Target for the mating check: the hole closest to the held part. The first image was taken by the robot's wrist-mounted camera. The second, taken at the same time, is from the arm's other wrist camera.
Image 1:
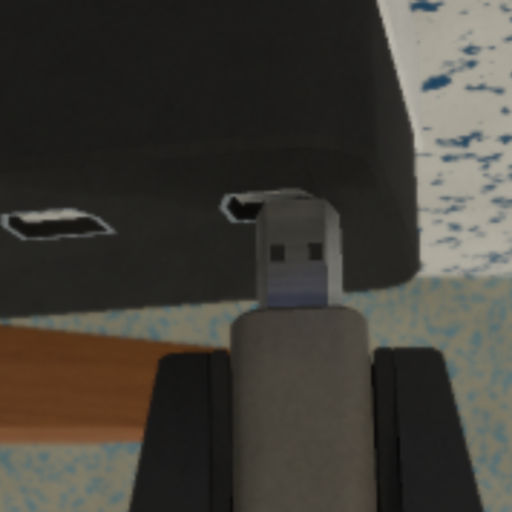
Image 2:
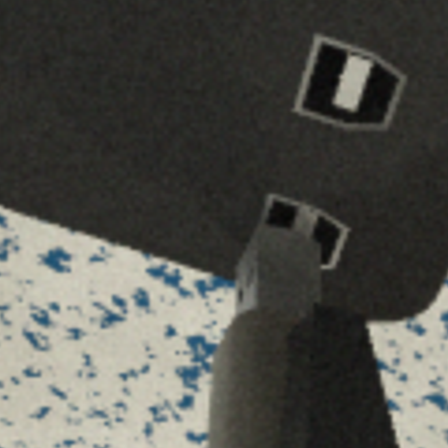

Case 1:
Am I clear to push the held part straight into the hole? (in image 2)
No. Swing the held part's back end 13° left, pivoting on its tip. Turn it 7° counterclockwise, as seen from its back end. Shift the held part 1.6 mm right and 2.2 mm closer to the camera. Then guide it straight in.

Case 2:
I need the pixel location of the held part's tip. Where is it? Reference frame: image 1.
x=297, y=217

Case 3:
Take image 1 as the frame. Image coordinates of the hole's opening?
x=271, y=205

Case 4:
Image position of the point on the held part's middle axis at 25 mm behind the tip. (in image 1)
x=305, y=462

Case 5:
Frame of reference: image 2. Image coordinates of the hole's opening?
x=300, y=236

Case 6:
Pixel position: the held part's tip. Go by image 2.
x=280, y=250

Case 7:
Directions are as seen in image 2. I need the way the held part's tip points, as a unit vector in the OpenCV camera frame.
[-0.02, -0.73, 0.69]

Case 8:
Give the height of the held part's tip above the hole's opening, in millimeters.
0.9 mm

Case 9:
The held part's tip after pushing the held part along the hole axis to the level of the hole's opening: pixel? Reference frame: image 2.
x=282, y=244

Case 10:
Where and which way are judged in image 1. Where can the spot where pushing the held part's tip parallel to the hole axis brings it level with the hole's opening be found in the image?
x=297, y=208

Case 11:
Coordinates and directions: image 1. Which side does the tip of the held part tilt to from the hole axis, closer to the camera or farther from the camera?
Farther

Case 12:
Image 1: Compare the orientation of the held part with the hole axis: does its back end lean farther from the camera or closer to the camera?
Closer
